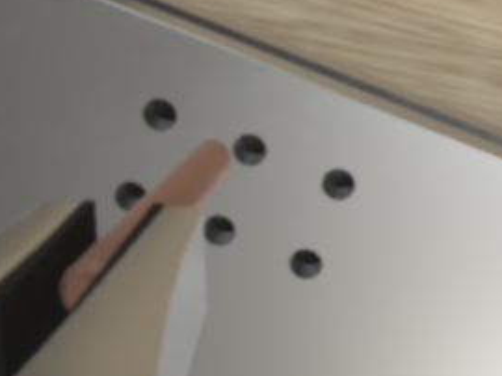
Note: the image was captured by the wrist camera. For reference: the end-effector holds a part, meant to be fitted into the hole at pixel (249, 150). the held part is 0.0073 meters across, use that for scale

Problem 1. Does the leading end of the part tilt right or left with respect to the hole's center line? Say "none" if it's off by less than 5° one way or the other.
none
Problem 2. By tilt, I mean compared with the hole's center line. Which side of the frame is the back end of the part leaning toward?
Right
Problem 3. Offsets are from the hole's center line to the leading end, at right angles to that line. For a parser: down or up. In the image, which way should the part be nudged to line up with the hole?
down
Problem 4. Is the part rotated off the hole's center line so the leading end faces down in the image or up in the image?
Down
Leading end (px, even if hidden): (212, 157)
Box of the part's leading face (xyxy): [198, 143, 226, 171]
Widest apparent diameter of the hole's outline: 35 px
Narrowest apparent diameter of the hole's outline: 32 px
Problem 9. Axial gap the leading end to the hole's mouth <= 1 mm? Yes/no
No
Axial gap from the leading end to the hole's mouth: 34.3 mm
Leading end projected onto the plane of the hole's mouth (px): (254, 98)
